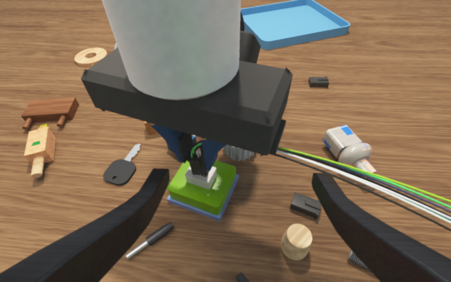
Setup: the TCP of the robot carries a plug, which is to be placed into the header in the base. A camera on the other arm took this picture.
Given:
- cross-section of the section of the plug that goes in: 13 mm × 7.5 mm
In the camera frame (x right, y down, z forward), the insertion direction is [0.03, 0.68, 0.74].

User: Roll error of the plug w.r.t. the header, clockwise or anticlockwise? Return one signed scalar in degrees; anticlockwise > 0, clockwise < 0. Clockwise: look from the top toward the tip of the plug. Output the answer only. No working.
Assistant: +22
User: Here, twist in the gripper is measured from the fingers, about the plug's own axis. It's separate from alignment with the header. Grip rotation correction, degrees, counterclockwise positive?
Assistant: -22°
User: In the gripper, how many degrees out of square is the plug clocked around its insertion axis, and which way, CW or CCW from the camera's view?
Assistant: 22° CCW
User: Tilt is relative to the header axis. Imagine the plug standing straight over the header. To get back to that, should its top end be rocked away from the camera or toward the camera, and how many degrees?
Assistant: Away from the camera, 5 degrees.
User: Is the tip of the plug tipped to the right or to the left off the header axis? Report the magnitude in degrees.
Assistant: Right, 3°
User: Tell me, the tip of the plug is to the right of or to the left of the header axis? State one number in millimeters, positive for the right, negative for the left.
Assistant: 0
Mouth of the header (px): (200, 171)
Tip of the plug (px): (200, 170)
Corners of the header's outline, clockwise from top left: (195, 165), (210, 169), (206, 177), (191, 172)
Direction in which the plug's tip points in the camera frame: [0.06, 0.61, 0.79]
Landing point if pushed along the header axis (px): (200, 171)
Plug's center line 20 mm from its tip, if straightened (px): (198, 155)
